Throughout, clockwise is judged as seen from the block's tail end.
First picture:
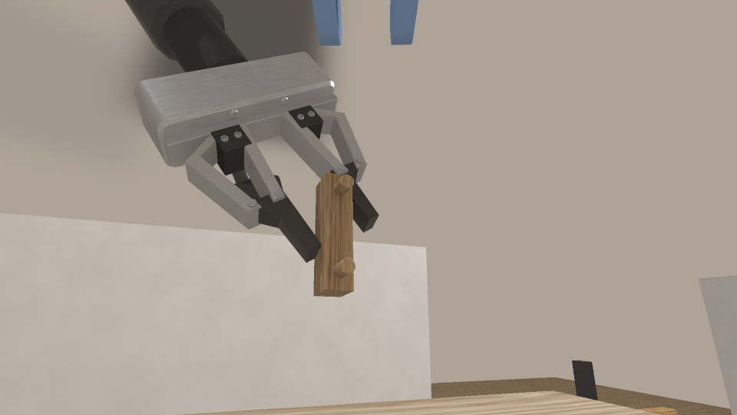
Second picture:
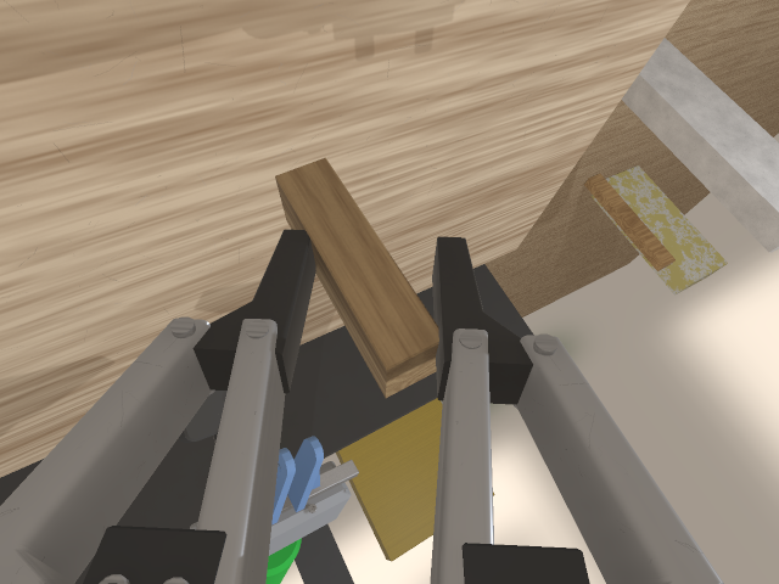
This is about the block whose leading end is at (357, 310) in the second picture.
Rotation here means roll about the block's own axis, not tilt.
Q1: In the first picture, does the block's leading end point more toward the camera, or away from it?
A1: Toward
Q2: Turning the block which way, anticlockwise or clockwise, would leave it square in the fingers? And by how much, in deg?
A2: 31° clockwise
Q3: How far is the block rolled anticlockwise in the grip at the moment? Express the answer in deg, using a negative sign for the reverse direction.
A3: 31
